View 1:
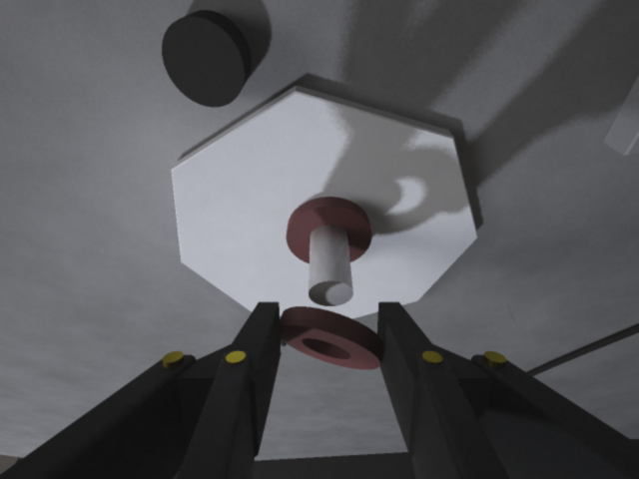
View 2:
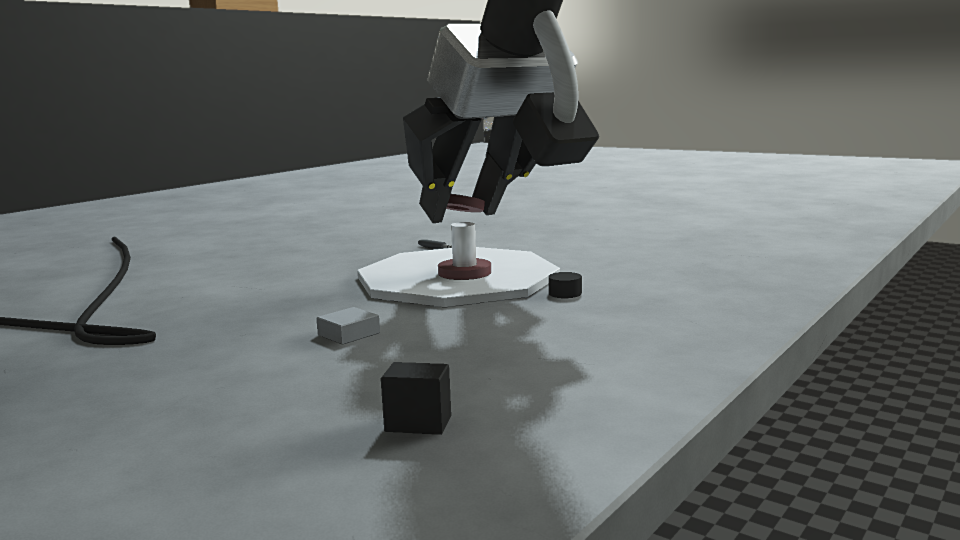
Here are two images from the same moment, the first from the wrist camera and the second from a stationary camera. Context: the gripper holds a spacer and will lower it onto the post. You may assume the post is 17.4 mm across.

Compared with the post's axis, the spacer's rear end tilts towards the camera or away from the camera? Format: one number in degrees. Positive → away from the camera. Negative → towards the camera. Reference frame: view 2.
16.9
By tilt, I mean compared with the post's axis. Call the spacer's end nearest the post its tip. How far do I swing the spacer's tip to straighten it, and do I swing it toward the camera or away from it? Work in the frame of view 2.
16.9°, away from the camera
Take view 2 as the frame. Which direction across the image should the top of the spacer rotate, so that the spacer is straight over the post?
Left
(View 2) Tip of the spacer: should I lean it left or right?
Right.
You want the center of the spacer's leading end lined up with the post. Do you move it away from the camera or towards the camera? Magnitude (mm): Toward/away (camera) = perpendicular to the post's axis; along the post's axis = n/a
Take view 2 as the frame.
6.5 mm towards
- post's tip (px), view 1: (330, 294)
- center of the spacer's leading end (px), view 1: (331, 331)
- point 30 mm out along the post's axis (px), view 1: (333, 375)
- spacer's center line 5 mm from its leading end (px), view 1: (327, 344)
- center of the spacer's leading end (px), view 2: (456, 207)
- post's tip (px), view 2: (463, 224)
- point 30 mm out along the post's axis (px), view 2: (461, 182)
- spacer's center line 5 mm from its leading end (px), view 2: (457, 200)
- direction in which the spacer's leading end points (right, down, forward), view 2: [-0.14, 0.99, -0.05]
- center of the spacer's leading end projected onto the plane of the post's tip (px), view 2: (457, 222)
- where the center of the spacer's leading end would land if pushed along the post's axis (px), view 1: (330, 305)
